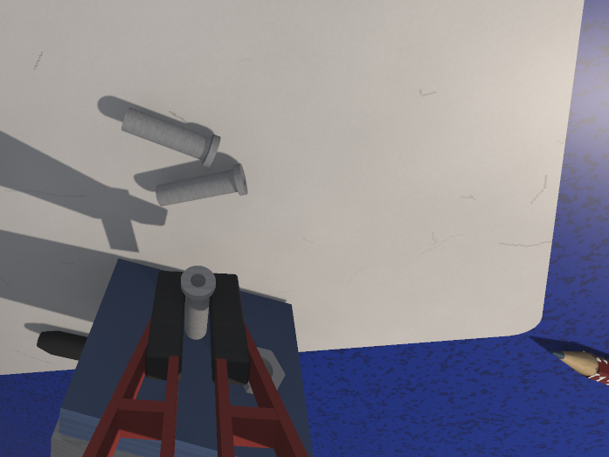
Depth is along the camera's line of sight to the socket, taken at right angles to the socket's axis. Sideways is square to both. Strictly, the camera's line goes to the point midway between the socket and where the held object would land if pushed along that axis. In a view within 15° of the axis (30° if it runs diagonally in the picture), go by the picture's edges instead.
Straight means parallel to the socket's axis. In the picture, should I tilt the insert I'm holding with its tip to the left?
Yes
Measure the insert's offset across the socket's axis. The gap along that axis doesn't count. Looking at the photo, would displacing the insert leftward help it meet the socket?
No
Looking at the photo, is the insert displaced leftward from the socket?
Yes
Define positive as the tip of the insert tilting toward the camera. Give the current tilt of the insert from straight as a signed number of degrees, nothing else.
-12
